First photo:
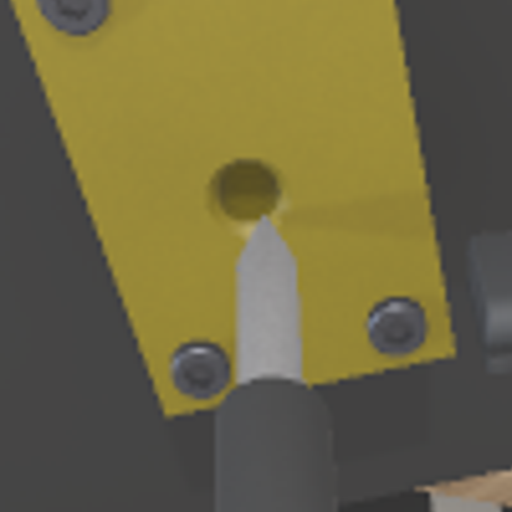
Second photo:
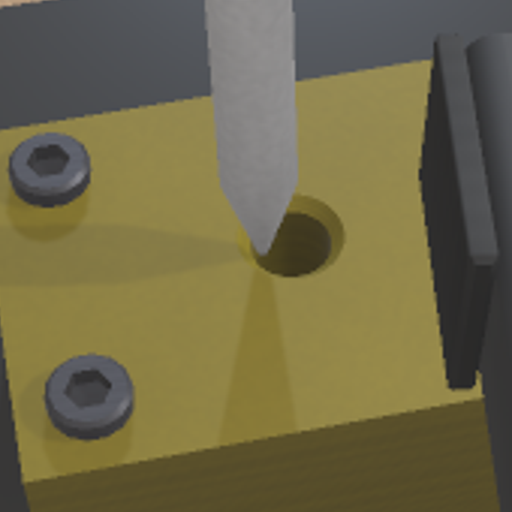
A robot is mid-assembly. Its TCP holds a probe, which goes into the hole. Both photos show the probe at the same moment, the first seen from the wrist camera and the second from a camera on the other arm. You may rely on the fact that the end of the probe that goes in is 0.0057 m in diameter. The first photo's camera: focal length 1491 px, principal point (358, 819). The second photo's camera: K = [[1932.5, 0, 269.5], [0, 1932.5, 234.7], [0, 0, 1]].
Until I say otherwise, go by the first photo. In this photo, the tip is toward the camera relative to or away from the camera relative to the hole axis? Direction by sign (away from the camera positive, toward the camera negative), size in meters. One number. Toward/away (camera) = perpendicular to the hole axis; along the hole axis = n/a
0.002
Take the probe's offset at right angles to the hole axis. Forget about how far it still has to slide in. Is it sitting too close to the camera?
No
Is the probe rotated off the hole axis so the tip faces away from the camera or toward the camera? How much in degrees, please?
Toward, 1°
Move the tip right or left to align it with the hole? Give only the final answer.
Left
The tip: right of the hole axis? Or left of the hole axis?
Right
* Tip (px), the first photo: (264, 219)
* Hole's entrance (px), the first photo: (249, 198)
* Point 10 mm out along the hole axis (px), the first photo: (252, 256)
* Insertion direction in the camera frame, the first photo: [-0.07, -0.79, 0.61]
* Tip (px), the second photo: (262, 250)
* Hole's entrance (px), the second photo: (290, 236)
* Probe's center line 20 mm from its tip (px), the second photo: (252, 67)
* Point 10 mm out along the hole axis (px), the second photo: (289, 151)
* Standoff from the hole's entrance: 0.000 m
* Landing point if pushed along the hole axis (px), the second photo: (262, 251)
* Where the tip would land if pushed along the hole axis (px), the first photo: (264, 218)
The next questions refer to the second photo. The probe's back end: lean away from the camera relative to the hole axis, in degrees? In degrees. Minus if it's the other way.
1
